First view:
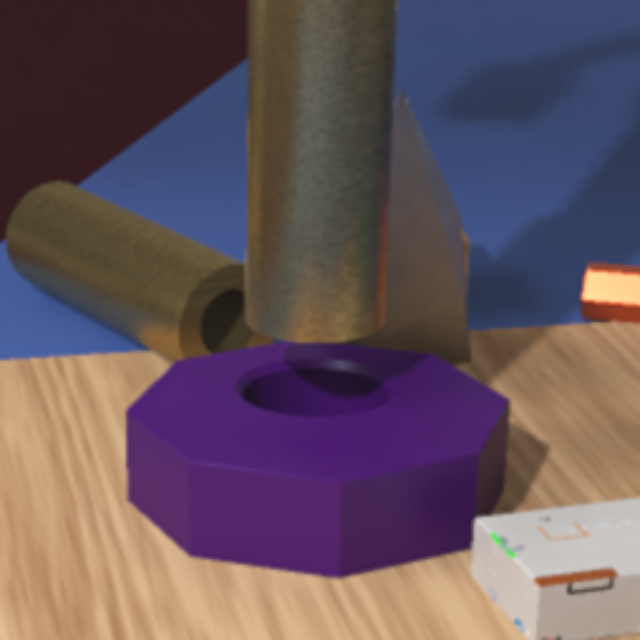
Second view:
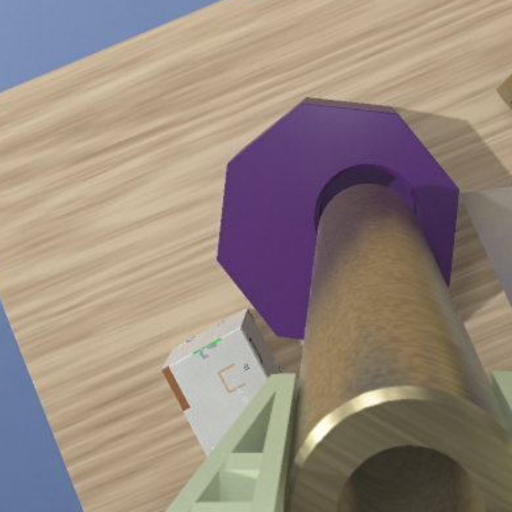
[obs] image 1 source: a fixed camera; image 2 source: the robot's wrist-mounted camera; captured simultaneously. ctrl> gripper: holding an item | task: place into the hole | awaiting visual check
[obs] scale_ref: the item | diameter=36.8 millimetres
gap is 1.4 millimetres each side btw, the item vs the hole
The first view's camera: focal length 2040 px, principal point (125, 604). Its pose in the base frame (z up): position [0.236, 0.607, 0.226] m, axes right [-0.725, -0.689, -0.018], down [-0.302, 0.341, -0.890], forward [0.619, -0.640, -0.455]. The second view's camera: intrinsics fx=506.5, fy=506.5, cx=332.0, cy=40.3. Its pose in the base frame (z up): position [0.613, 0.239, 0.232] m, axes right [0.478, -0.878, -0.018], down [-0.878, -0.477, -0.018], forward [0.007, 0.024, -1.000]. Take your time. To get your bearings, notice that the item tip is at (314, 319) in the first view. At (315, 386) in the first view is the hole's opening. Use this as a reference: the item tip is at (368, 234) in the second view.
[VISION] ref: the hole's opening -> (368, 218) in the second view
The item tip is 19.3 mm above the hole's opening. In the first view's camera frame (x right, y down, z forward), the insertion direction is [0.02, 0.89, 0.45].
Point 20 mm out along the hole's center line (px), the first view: (317, 316)
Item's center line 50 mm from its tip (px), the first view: (319, 132)
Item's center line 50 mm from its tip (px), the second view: (378, 302)
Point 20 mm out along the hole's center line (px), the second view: (370, 236)
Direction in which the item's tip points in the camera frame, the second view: [0.02, 0.02, 1.00]
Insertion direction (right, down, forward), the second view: [0.02, 0.02, 1.00]
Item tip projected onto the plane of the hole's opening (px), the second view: (365, 216)
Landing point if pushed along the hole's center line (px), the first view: (313, 387)
